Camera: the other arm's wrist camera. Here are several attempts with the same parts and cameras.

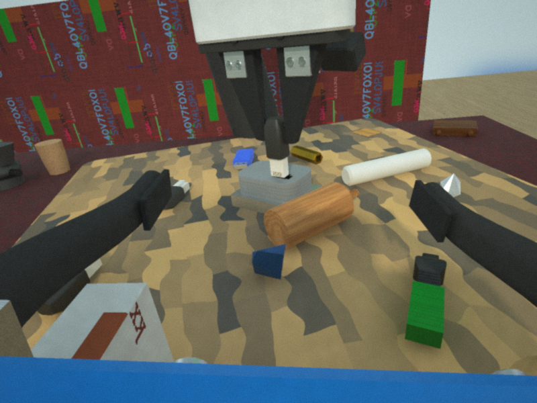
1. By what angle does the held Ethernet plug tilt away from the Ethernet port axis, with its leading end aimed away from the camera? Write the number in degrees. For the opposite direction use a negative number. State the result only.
0

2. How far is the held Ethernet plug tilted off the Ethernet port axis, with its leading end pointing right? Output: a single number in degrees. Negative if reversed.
0

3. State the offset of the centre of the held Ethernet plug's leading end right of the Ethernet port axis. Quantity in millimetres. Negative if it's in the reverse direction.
-3.3

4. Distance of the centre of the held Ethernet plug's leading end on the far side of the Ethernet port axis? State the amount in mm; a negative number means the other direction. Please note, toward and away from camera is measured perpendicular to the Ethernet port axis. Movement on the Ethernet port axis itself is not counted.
-4.7

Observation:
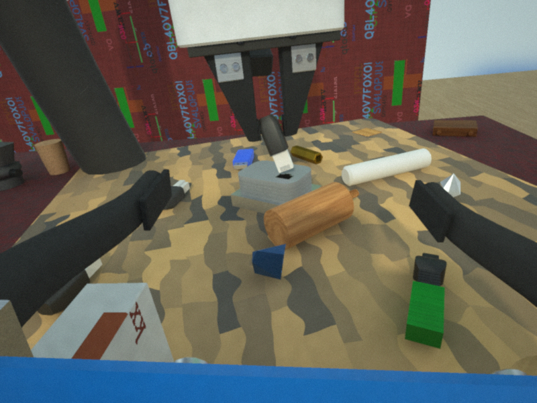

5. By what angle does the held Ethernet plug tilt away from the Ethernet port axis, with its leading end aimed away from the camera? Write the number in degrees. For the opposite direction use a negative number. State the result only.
-11

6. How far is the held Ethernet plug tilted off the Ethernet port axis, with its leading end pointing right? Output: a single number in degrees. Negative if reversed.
17

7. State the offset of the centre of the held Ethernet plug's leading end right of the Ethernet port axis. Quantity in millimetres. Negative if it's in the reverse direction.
2.1

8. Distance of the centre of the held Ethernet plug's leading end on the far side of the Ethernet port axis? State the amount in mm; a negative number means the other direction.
3.1

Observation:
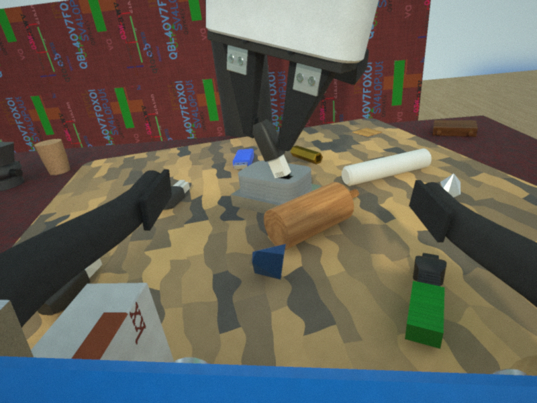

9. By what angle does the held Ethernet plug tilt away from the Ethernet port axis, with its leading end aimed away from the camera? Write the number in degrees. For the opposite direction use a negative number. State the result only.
-10

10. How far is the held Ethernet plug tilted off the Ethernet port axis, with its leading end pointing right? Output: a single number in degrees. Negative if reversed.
18

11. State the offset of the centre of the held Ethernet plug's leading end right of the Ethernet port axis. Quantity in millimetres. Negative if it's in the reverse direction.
-0.9

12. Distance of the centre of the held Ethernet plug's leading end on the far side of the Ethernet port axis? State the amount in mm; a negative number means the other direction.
-2.5

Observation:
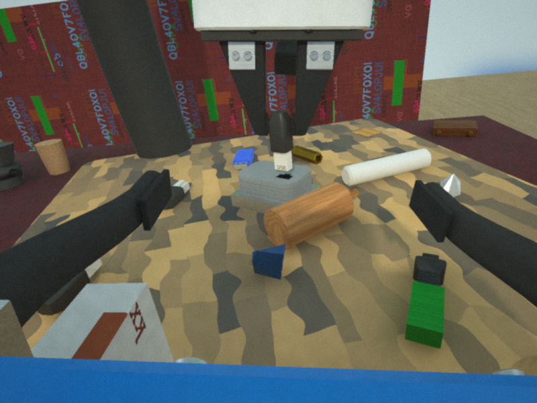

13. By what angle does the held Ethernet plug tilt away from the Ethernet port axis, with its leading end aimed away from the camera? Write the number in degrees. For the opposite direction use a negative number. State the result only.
0

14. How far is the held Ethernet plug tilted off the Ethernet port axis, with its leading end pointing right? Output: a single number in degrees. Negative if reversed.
0

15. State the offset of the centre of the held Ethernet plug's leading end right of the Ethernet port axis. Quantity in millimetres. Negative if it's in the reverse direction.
0.0

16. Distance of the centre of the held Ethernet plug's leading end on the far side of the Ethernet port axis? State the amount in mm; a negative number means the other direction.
0.0

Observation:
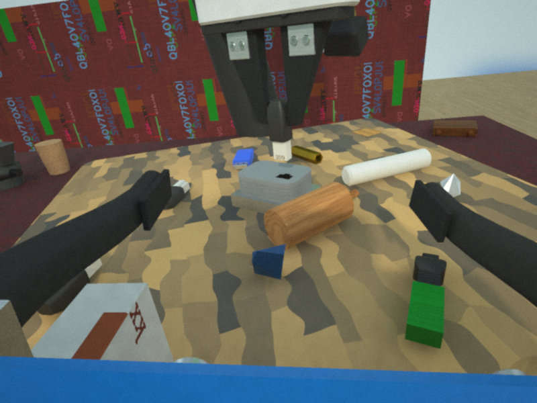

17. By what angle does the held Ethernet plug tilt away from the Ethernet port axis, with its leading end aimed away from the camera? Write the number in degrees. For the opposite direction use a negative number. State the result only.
0

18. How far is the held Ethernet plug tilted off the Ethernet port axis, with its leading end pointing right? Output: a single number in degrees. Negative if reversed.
0

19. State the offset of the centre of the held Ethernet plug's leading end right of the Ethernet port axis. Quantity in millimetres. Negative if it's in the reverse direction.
0.0

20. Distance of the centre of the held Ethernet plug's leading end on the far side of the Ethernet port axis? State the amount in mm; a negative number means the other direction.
0.0

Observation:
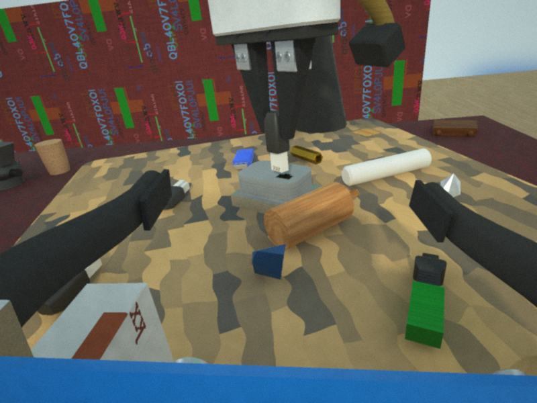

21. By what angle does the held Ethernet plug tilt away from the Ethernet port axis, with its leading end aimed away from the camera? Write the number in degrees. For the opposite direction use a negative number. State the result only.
-3

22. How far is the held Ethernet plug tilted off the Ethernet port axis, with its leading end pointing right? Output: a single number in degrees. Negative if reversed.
0

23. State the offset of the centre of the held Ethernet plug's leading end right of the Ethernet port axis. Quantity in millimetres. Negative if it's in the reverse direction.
-2.9

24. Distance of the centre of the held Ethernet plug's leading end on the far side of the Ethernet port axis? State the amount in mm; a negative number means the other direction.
-4.2

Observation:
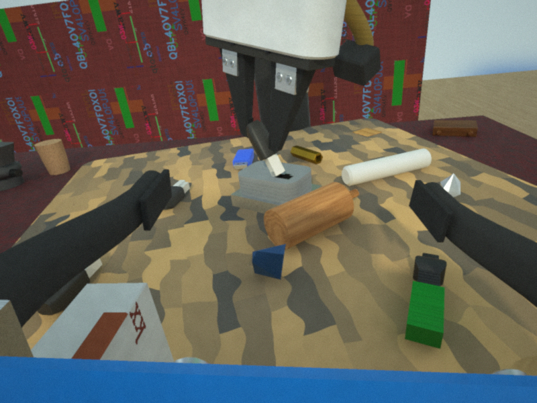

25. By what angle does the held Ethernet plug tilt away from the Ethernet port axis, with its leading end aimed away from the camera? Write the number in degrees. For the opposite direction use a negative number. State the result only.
-18

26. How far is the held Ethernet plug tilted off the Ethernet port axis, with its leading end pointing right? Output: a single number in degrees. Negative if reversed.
22

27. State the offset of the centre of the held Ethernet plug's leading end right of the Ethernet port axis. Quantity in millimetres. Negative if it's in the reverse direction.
-4.5

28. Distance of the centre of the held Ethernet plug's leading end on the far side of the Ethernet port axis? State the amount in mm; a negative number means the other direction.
-1.9

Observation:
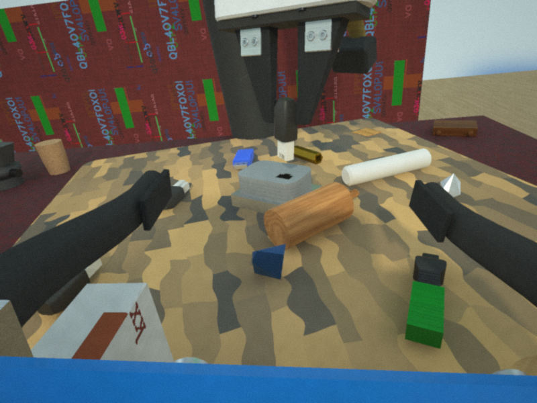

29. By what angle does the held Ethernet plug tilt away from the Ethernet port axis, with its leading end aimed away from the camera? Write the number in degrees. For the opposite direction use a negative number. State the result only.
3

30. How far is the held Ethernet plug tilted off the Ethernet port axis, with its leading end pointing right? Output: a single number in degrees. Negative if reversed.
-5

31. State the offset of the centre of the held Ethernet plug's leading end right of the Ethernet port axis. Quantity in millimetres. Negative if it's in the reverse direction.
2.0

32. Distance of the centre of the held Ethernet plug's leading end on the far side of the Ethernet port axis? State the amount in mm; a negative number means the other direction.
-2.0
